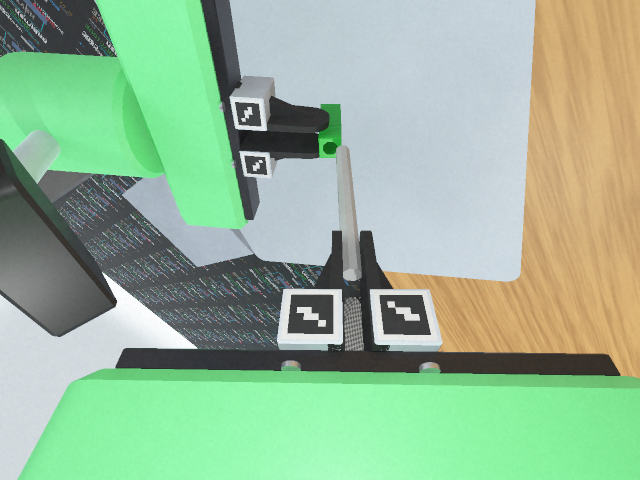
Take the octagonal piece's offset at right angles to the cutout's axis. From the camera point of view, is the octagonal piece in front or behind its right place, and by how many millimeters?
Behind, 1.8 mm
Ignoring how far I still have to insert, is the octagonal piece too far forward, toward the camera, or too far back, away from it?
It's too far back.
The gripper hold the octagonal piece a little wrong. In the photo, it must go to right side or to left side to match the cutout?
Left side
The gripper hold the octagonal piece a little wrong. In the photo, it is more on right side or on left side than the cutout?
Right side
